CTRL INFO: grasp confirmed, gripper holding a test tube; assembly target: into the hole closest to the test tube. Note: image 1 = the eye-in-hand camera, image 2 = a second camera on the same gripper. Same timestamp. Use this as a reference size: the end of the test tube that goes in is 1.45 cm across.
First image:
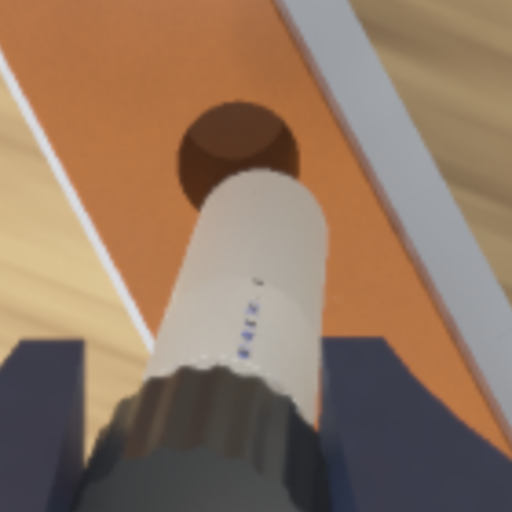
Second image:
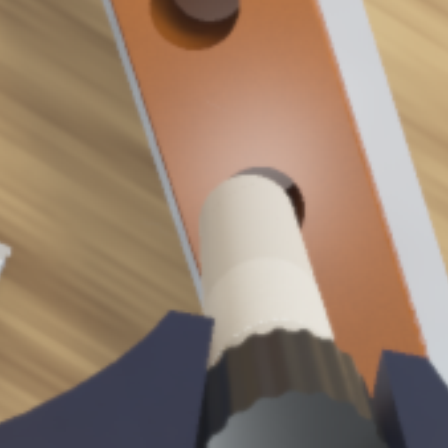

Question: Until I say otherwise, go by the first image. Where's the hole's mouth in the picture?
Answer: (238, 163)
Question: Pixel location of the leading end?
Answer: (262, 232)
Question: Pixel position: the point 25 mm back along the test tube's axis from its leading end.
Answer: (242, 330)
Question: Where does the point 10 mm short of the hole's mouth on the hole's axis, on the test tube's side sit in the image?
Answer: (240, 189)
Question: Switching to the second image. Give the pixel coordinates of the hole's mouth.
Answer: (260, 210)
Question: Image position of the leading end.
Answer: (246, 219)
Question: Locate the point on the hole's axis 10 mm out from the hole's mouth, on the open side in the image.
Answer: (257, 234)
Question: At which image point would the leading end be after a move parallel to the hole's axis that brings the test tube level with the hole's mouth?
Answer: (250, 187)
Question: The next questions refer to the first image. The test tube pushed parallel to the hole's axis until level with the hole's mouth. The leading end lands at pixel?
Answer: (257, 192)
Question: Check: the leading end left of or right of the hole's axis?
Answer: right
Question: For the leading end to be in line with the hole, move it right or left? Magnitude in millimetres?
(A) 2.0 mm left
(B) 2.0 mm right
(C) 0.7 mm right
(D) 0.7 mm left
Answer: A
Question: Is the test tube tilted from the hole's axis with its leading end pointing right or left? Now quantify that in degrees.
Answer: 7° right
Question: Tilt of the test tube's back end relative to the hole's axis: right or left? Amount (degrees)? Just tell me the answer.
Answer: 7° left
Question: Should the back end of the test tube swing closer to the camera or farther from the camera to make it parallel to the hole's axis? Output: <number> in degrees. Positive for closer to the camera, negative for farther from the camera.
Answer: 0
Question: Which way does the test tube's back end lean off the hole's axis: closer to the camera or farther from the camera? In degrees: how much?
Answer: 0°
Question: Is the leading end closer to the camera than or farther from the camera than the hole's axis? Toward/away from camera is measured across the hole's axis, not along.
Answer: farther
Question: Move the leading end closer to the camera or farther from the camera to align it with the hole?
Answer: closer
